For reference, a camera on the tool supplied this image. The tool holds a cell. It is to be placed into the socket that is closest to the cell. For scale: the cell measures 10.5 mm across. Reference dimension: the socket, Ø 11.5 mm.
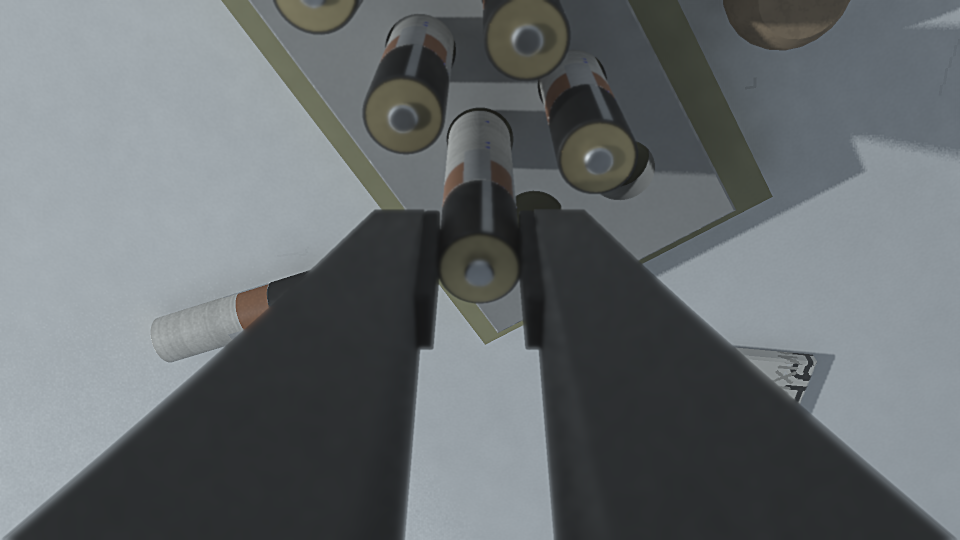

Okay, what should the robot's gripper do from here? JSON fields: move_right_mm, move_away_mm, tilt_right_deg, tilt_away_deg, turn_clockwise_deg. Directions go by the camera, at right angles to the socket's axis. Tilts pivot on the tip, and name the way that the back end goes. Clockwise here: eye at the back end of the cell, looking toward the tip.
{"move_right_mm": 0.1, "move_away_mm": 0.1, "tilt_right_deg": 0, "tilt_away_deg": -1, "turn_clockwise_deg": 0}
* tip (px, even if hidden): (479, 139)
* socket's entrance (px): (480, 139)
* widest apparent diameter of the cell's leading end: 59 px
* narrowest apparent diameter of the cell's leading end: 55 px
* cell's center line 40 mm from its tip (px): (479, 253)
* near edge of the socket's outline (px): (480, 107)
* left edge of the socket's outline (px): (446, 139)
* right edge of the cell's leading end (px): (508, 139)
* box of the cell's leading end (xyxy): [450, 111, 508, 166]
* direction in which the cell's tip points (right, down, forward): [0.00, -0.51, 0.86]
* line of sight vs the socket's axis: 21°

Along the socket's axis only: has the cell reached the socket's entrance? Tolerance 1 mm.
yes
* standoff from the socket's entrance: 0.2 mm
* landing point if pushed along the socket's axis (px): (479, 139)
